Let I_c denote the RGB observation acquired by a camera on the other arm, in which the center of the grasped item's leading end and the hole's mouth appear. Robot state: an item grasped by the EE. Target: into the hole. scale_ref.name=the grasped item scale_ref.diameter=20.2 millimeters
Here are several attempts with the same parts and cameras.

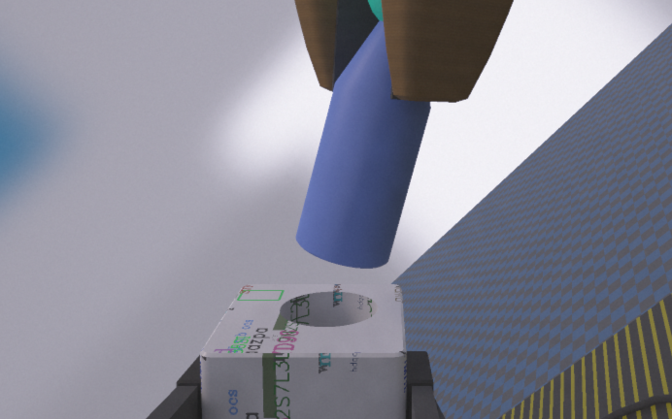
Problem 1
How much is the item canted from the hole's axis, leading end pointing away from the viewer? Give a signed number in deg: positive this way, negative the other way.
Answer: +3

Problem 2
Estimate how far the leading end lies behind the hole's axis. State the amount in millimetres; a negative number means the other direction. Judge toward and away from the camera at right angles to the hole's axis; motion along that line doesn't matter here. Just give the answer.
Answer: +2

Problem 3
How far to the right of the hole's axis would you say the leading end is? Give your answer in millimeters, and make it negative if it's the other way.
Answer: +3
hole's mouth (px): (329, 308)
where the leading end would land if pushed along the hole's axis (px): (342, 304)

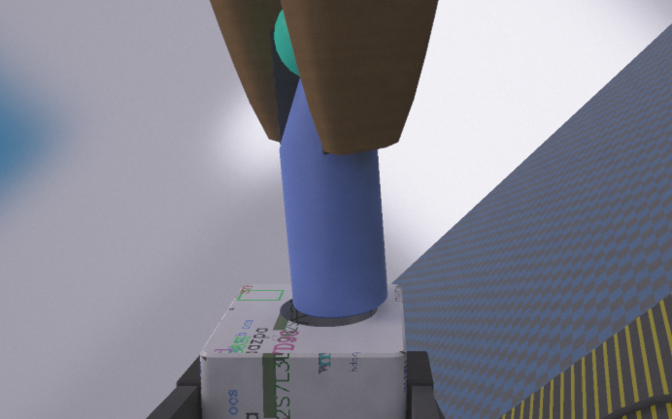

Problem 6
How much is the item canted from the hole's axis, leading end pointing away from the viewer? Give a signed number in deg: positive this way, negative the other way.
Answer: +2

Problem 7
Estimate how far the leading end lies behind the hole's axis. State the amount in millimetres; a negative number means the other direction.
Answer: +2

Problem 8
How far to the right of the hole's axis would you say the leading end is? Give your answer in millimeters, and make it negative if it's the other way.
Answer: +2
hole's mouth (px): (329, 308)
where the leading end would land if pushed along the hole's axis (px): (340, 303)

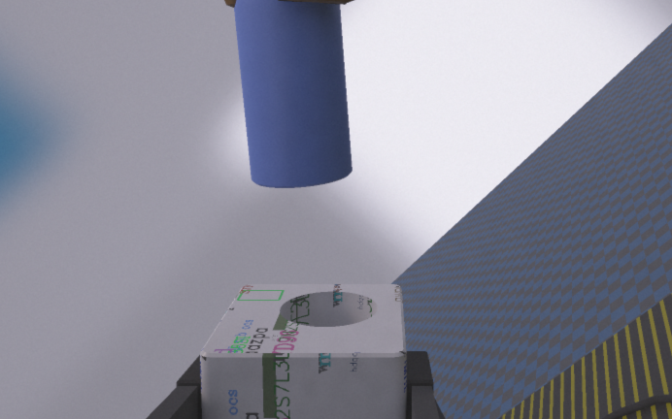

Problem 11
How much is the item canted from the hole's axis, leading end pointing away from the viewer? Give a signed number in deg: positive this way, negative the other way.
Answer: +3

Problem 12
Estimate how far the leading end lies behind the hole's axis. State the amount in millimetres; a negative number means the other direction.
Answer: -2

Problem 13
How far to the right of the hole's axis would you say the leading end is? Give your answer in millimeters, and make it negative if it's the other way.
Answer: -5
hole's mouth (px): (329, 308)
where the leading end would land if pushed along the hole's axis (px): (304, 313)

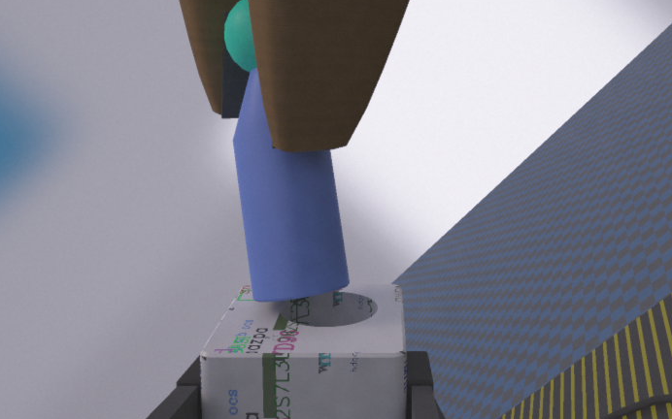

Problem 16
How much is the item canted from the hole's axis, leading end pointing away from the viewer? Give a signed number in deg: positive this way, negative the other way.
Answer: -13

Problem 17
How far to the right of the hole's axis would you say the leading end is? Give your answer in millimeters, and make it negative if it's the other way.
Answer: -6
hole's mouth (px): (329, 308)
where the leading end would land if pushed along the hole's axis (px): (302, 308)

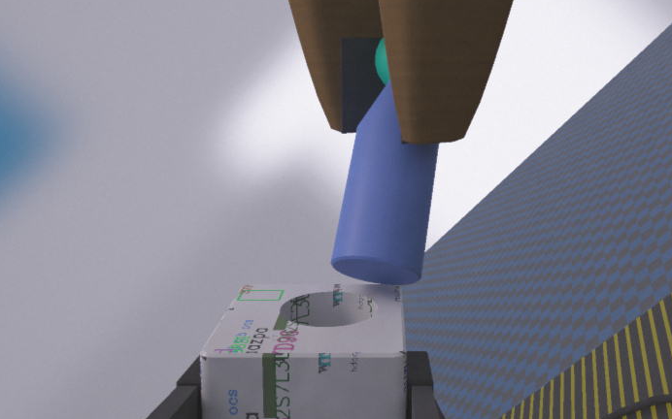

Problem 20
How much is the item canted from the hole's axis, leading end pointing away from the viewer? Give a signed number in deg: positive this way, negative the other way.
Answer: -32

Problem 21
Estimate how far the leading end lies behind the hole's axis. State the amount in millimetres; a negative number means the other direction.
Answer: +6

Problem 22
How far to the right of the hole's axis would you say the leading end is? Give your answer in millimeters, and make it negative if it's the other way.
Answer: +10
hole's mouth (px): (329, 308)
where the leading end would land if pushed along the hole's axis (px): (375, 296)
